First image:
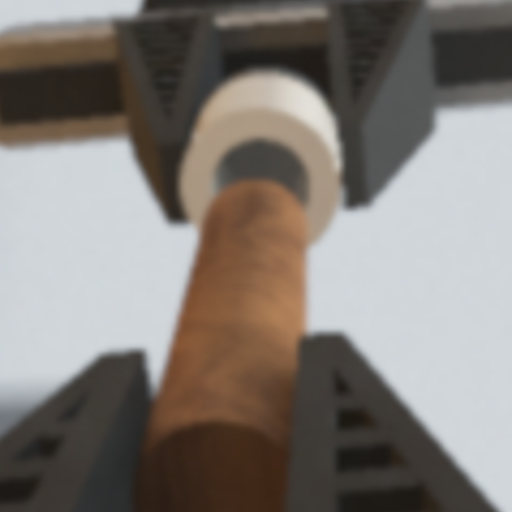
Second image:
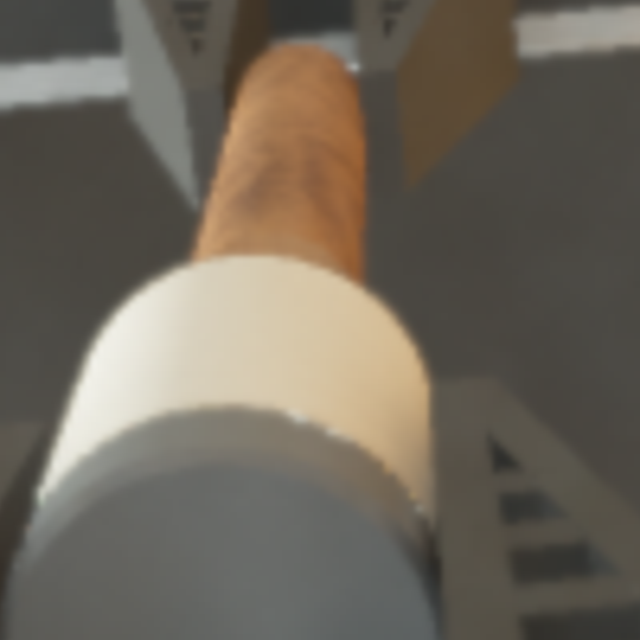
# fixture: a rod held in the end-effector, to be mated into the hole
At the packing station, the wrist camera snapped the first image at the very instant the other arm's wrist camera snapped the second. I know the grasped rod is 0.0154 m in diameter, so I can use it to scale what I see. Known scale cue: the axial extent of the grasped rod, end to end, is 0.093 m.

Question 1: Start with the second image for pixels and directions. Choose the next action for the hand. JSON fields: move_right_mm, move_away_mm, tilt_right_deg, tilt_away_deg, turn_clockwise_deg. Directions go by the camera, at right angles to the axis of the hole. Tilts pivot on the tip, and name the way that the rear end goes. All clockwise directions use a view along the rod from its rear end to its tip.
{"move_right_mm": -0.1, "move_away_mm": -0.2, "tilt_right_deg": 0, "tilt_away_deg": 0, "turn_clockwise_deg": 0}
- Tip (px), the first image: (255, 232)
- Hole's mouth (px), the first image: (261, 187)
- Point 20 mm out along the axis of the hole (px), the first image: (257, 217)
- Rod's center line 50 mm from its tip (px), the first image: (240, 343)
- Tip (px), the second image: (272, 320)
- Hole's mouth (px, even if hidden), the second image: (257, 425)
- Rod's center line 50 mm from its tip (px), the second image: (290, 185)
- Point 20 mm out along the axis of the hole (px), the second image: (268, 344)
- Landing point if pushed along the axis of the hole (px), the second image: (257, 428)
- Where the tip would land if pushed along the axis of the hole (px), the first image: (261, 188)
